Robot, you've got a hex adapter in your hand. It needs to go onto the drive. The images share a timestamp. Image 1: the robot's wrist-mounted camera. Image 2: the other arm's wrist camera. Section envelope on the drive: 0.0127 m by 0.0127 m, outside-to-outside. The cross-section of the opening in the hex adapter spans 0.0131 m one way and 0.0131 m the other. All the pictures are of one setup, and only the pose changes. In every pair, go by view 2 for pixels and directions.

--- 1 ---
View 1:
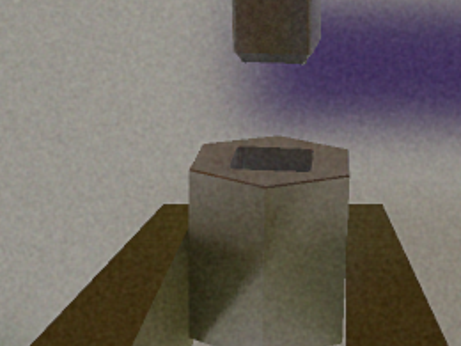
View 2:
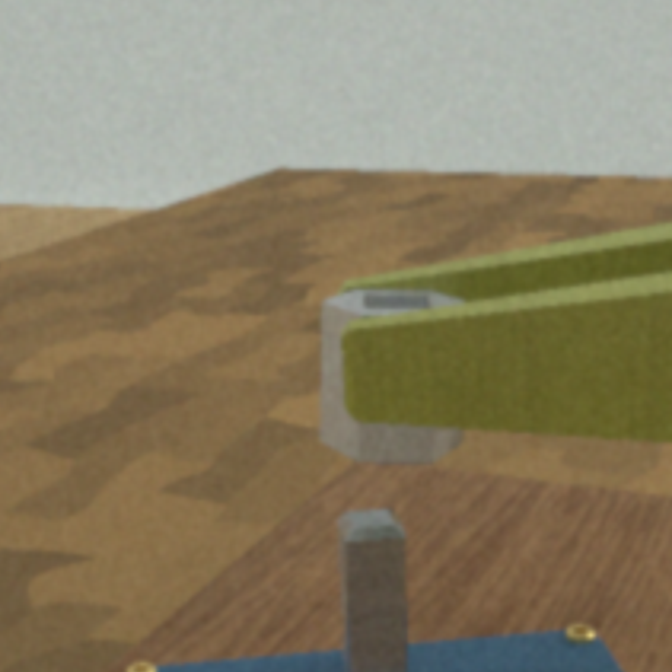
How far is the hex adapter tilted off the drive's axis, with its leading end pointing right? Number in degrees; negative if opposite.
-3

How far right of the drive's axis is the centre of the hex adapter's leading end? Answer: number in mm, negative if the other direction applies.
4.6

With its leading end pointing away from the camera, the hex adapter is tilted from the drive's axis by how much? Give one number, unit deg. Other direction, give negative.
-2
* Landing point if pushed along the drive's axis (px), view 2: (393, 516)

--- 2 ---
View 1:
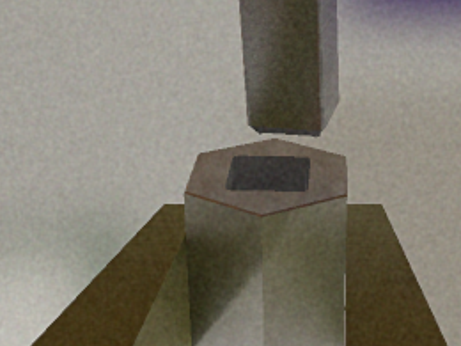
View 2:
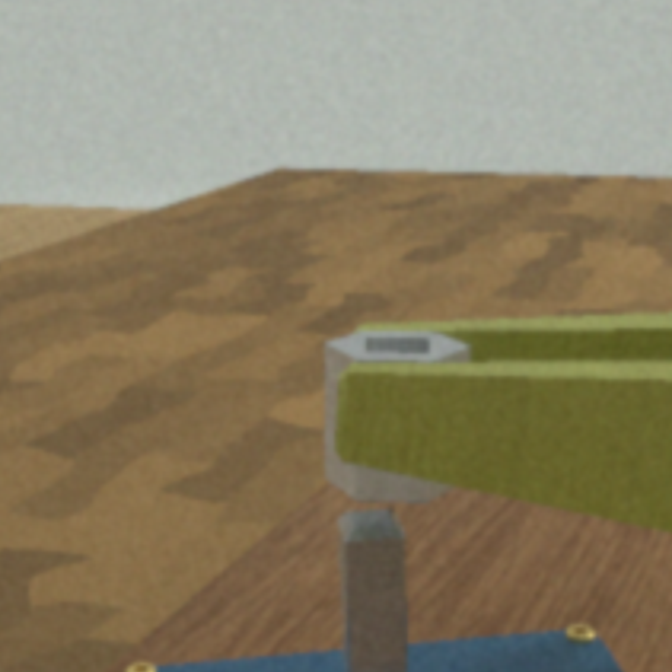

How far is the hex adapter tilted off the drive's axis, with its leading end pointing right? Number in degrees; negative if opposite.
-2

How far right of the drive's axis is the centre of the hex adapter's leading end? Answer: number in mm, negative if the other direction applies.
5.1

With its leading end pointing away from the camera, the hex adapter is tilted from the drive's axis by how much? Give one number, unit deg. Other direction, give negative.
-2
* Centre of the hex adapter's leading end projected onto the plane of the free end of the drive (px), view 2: (395, 510)

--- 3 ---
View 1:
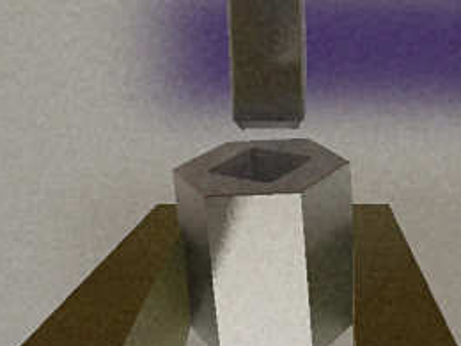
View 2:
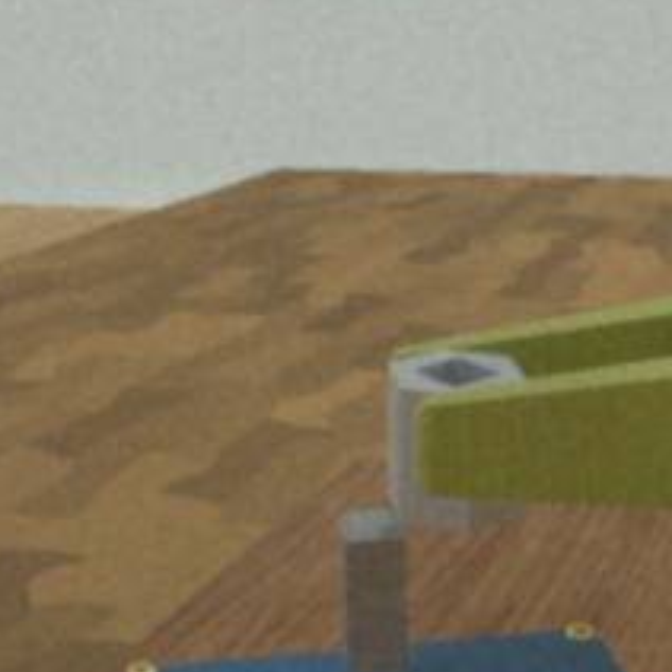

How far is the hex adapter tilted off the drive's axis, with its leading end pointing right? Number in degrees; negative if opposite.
-2

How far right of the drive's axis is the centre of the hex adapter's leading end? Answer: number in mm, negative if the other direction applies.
17.0

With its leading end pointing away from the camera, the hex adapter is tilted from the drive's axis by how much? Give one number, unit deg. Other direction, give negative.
3
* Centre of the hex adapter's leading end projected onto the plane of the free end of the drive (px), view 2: (452, 511)

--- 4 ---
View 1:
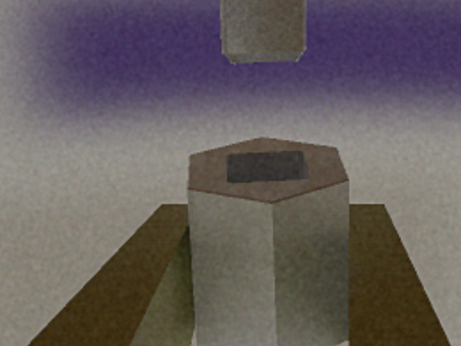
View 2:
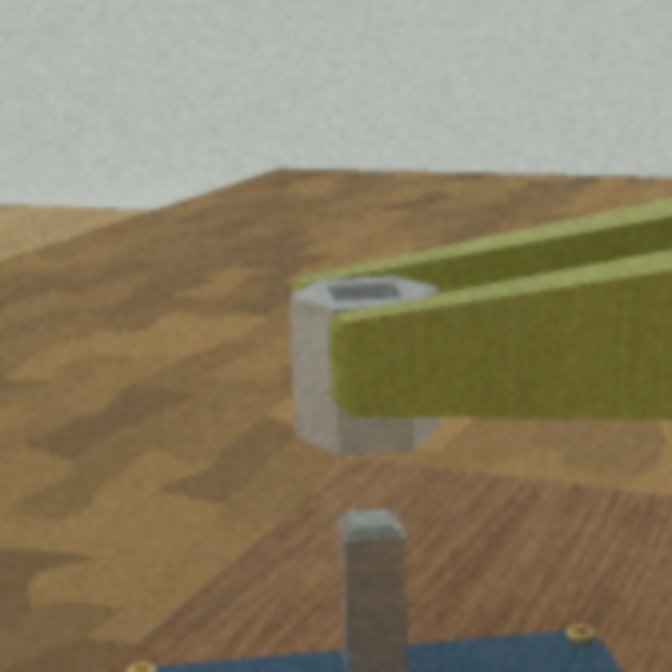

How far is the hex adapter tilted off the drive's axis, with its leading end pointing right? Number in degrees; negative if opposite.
0

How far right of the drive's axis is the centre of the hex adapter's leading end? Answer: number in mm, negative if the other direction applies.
-0.2

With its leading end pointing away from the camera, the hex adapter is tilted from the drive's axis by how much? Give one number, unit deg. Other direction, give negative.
0
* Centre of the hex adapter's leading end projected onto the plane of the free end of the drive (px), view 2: (370, 518)

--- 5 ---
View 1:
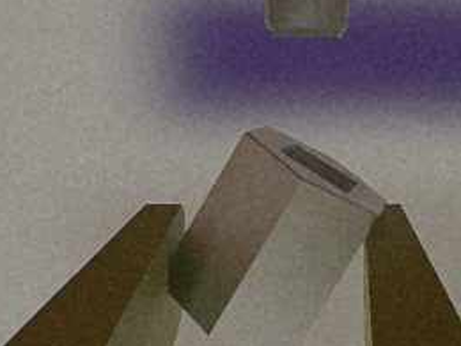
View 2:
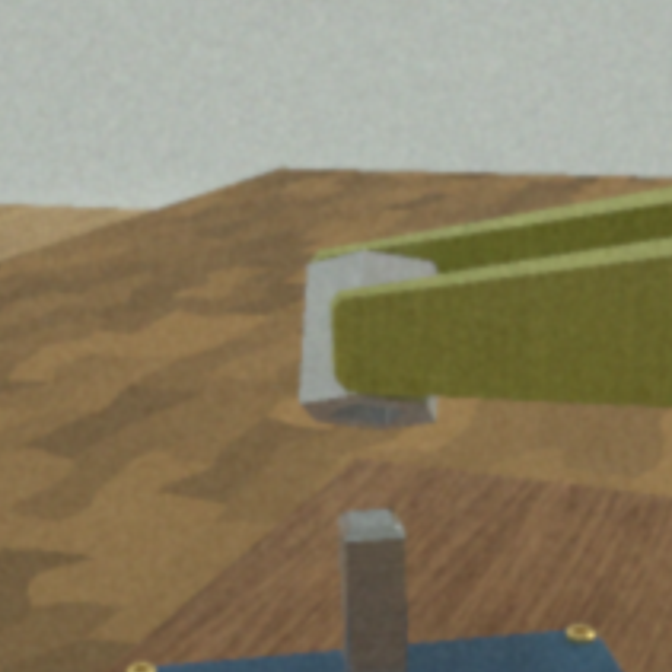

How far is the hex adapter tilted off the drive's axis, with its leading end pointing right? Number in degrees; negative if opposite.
-4

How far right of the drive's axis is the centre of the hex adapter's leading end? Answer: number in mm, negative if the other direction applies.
0.2

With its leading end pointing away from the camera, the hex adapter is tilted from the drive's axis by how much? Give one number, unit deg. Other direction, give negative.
-32
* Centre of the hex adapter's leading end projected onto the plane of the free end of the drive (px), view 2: (371, 521)
